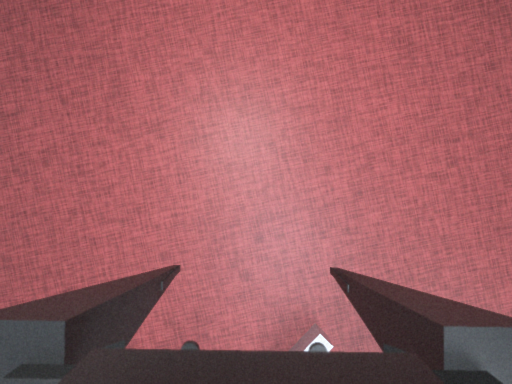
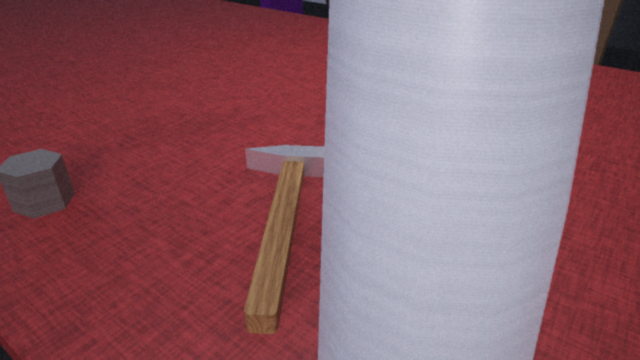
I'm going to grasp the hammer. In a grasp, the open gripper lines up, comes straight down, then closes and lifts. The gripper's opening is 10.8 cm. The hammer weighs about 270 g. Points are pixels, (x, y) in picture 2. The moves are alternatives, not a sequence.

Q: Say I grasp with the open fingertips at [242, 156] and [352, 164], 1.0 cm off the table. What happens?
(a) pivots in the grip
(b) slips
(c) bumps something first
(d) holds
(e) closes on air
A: b

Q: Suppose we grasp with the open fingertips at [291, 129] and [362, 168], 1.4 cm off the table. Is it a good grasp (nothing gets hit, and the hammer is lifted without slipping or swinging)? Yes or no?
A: No

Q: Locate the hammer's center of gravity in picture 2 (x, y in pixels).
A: [296, 167]
